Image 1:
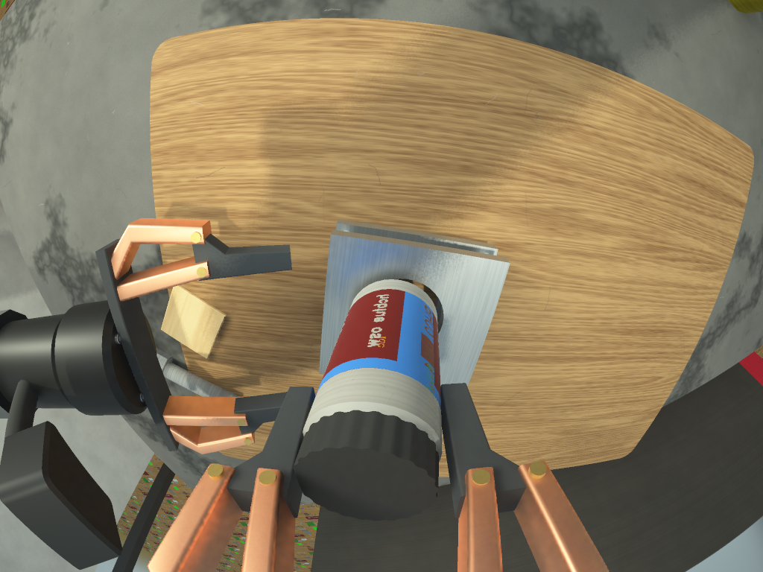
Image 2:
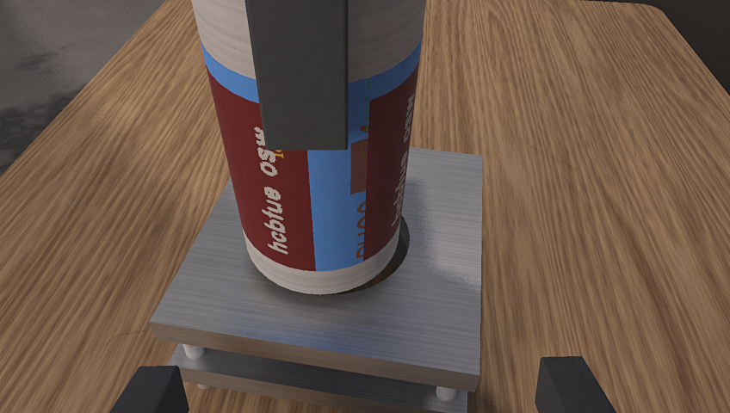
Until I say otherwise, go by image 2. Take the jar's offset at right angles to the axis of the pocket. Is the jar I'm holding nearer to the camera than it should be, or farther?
It's nearer than it should be.

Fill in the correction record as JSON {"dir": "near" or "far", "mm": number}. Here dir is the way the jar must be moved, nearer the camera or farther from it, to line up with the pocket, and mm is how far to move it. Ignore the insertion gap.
{"dir": "far", "mm": 3}

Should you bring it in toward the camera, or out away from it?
Out away from it

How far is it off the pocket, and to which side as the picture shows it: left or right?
3 mm to the left

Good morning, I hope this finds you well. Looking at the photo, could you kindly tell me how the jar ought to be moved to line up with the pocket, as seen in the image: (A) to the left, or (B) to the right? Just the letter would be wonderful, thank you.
B

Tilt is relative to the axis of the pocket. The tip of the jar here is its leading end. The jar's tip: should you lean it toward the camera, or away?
toward
